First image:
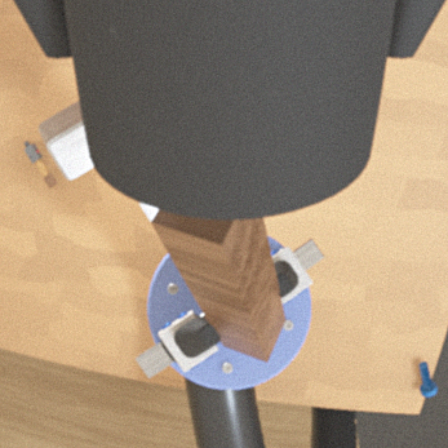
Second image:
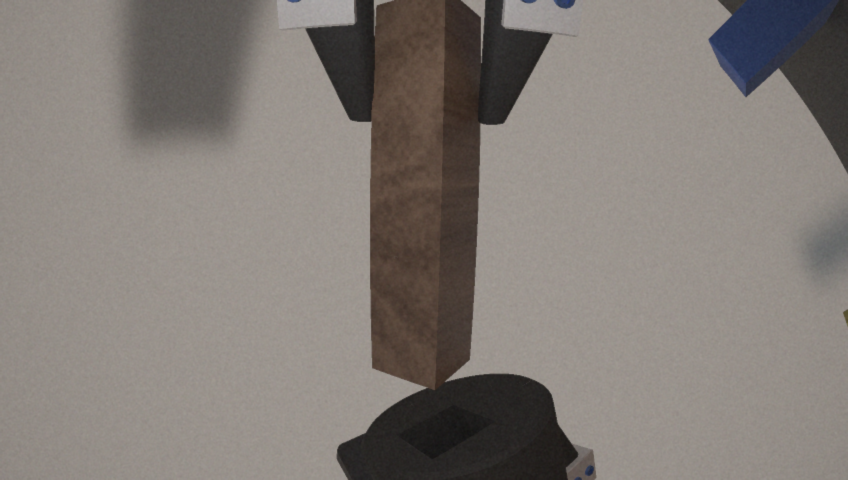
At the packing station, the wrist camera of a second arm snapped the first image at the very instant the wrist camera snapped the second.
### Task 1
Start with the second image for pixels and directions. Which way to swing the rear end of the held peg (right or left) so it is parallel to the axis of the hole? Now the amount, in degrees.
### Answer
left, 16 degrees
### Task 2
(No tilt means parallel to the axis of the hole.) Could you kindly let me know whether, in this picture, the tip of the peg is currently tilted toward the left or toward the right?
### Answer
The tip is tilted toward the left.
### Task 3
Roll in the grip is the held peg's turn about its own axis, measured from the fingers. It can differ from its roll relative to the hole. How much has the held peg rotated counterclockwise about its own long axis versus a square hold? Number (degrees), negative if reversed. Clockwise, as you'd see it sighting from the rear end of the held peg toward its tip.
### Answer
-32
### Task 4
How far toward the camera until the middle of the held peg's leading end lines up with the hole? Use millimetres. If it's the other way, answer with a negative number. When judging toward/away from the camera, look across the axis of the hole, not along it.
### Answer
-0.2
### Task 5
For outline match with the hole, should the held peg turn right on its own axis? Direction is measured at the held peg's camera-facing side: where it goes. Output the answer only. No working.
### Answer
no
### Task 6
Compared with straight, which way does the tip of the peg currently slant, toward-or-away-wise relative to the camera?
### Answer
Away from the camera
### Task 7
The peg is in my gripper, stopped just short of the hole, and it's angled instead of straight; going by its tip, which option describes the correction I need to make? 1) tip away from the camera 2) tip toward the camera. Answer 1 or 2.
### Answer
2
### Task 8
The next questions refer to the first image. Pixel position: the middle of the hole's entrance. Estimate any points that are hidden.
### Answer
(202, 125)
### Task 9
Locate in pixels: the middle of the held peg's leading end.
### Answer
(202, 200)
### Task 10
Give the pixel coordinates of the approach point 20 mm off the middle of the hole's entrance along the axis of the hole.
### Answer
(204, 196)
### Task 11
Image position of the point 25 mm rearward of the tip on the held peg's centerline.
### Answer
(221, 250)
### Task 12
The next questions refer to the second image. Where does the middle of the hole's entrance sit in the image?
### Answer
(443, 427)
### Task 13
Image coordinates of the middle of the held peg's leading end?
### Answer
(422, 364)
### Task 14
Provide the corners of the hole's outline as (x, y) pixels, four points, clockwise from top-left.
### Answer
(395, 432), (452, 402), (495, 419), (432, 457)
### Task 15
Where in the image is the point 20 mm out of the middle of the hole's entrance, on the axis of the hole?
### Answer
(425, 368)
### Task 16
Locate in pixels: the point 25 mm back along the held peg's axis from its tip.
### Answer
(424, 279)
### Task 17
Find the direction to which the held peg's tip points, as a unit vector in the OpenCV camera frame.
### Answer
[-0.02, 0.99, 0.17]
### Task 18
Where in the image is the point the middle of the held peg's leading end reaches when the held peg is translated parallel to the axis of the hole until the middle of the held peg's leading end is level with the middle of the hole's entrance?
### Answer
(442, 427)
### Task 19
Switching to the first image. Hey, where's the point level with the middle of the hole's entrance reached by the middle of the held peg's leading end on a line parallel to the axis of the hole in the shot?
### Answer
(199, 125)
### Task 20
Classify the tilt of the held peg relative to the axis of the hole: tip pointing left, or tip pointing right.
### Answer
left
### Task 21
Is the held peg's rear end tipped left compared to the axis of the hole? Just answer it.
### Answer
no
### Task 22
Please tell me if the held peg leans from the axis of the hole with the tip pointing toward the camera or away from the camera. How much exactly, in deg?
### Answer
toward, 16 degrees
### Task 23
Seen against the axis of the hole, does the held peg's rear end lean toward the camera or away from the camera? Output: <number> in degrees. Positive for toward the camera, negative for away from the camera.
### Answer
-16
